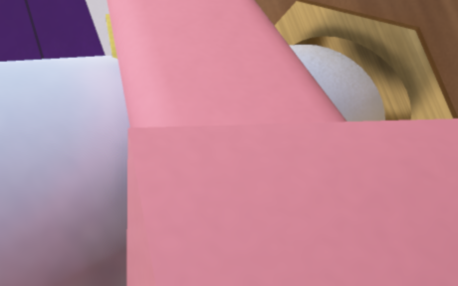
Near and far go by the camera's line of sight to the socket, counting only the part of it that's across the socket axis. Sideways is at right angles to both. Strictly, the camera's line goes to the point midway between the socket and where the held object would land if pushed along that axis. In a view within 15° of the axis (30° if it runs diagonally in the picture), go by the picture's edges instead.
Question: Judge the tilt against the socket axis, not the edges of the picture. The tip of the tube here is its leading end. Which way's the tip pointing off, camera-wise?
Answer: Away from the camera.

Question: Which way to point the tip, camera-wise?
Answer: Toward the camera.

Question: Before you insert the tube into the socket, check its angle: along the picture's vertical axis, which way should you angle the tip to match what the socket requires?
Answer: Up

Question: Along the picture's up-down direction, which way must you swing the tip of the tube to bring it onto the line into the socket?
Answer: Upward

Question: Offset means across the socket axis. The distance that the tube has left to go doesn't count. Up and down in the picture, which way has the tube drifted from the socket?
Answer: Up

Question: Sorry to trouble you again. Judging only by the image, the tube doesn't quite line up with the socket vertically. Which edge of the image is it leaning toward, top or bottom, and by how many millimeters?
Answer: Top, 2 mm

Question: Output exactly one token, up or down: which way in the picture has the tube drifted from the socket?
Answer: up
